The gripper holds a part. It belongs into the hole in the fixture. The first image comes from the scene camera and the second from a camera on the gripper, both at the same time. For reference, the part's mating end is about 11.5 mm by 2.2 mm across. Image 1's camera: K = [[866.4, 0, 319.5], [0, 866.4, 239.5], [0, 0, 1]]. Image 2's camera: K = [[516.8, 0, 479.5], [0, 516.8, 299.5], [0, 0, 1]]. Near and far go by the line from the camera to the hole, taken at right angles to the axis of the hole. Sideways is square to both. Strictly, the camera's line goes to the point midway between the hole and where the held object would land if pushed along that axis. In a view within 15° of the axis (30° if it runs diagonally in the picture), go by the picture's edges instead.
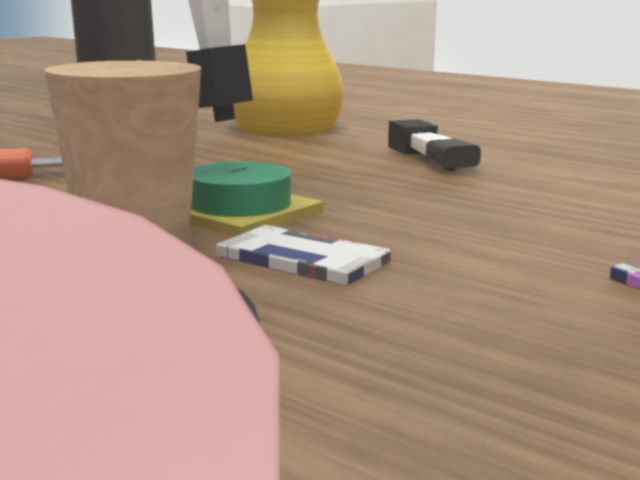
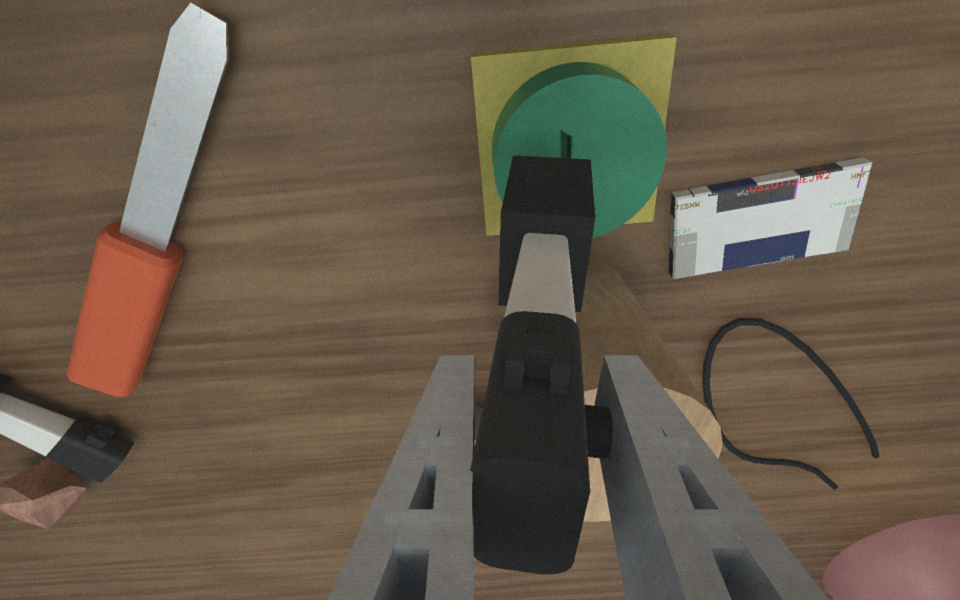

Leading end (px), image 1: (226, 120)
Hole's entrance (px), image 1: (238, 169)
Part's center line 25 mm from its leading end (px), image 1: (217, 62)
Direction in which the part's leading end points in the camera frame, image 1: [0.13, 0.97, 0.21]
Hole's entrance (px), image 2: (566, 154)
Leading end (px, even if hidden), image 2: (548, 188)
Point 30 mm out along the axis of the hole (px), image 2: (588, 206)
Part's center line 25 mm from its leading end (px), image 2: (544, 246)
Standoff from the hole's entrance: 21 mm
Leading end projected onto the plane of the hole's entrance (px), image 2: (538, 154)
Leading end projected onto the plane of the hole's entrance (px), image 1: (227, 167)
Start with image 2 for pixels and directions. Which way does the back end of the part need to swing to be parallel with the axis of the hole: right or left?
Right
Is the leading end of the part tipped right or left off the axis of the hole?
Right
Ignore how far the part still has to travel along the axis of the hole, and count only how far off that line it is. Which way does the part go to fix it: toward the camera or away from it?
Away from the camera, 3 mm.
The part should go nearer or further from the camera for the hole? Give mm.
Further, 3 mm.
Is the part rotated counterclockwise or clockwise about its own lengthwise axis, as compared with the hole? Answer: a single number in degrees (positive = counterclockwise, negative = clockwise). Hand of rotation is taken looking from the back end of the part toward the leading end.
-5
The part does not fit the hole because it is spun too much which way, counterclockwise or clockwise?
clockwise
